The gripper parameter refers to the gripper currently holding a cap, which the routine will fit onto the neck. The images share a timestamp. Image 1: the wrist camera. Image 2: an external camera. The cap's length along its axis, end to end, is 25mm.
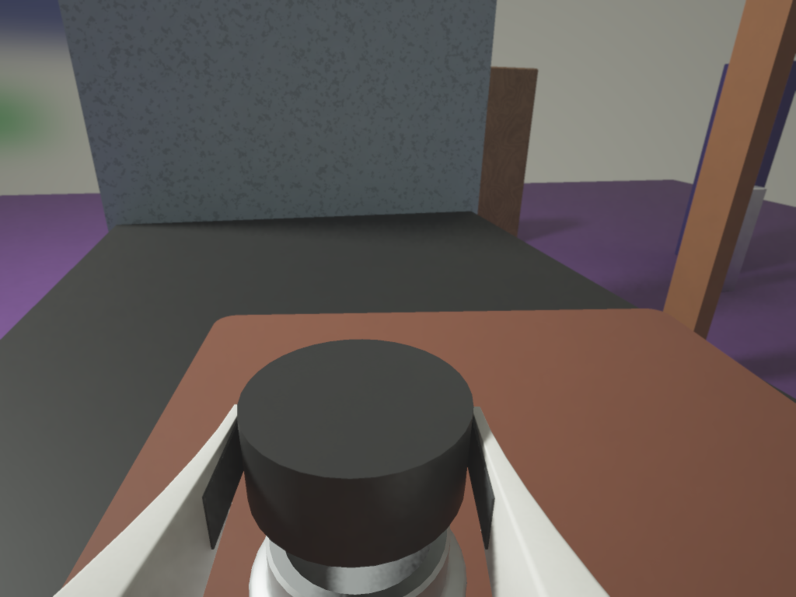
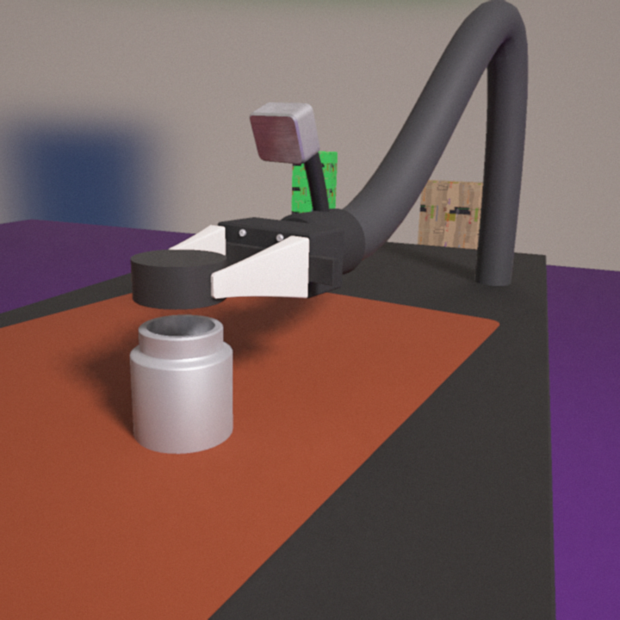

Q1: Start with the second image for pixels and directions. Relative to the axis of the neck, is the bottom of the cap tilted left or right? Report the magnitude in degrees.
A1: 0 degrees
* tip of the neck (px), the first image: [359, 522]
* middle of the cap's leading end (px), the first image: [358, 472]
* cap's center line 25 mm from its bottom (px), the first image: [357, 394]
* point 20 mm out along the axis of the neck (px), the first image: [358, 468]
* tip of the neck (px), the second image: [181, 325]
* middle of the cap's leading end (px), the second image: [180, 297]
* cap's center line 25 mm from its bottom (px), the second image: [179, 258]
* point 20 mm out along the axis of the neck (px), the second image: [180, 295]
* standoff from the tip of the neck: 18.7 mm
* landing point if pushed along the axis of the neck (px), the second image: [181, 325]
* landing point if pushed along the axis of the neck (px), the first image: [358, 522]
